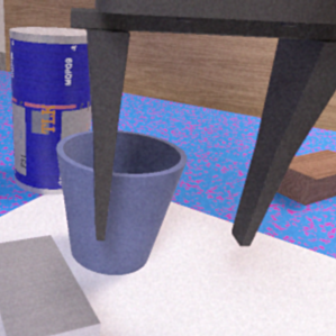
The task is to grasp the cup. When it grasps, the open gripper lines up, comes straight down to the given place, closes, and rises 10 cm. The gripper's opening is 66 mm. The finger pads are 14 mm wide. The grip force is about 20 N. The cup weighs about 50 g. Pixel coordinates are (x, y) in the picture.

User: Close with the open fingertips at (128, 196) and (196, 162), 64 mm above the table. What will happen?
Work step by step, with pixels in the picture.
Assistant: Way in: clear.
The fingers overlap it by 6 mm from their tips.
They meet a corner or a slope.
That's too steep for friction to hold.
Answer: It slips out as the fingers close.
